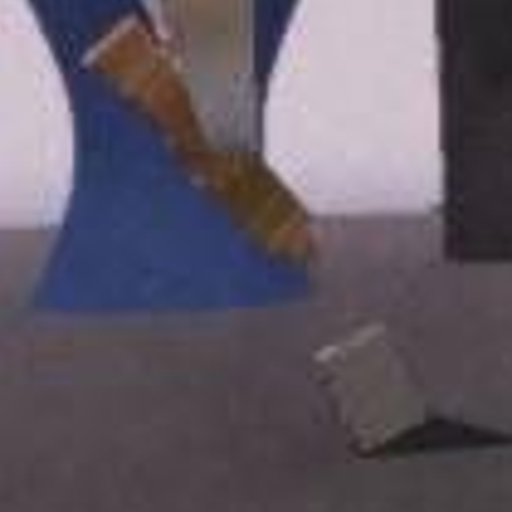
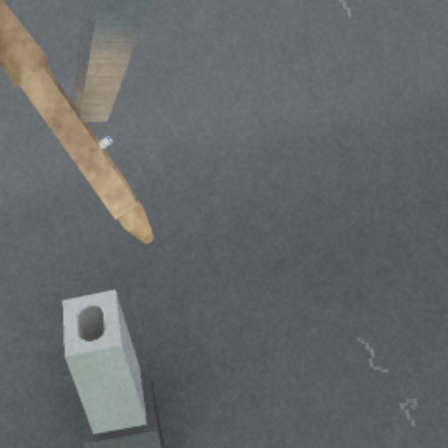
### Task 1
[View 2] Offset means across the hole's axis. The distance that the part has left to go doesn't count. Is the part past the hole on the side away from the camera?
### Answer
No
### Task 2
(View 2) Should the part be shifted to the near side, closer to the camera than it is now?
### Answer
No
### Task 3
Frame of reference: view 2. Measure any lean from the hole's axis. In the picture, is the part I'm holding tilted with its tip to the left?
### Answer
No
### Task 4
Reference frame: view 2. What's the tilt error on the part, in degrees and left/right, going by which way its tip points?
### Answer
18° right
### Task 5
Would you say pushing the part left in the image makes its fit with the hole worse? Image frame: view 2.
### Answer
No
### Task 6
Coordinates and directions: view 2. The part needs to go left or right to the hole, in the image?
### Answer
Left
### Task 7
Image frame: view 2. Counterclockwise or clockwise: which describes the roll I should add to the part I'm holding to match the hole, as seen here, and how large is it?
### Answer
Clockwise, 10°.
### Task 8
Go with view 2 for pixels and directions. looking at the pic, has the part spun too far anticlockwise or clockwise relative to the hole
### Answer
anticlockwise
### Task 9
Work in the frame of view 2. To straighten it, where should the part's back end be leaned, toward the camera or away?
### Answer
It should be leaned toward the camera.
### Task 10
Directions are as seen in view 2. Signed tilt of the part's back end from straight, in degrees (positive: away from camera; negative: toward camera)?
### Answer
+20°
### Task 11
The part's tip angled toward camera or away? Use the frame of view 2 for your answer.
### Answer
toward
